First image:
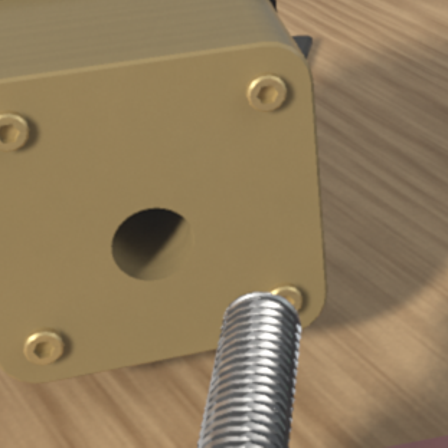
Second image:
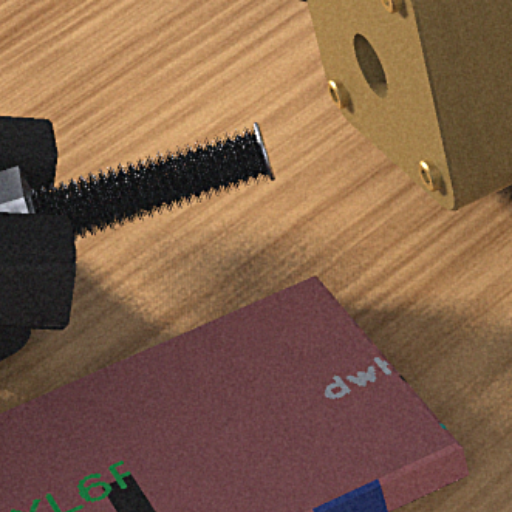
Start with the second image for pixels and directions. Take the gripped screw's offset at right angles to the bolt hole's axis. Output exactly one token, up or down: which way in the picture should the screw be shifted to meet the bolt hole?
up
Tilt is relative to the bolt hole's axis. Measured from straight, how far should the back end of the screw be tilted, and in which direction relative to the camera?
15°, toward the camera
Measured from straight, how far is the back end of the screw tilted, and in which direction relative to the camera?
15°, away from the camera
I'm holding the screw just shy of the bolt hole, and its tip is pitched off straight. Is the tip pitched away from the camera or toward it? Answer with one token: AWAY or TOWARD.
TOWARD
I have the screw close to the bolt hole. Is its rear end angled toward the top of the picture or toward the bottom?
Top
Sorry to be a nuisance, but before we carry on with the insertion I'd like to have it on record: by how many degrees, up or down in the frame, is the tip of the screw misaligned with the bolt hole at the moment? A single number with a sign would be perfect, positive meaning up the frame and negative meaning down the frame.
-7°
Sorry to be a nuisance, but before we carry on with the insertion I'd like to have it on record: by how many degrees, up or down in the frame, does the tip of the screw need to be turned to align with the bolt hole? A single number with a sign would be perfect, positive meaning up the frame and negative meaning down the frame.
+7°
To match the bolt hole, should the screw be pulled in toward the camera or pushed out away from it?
Pushed out
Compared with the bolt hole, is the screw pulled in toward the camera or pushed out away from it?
Pulled in
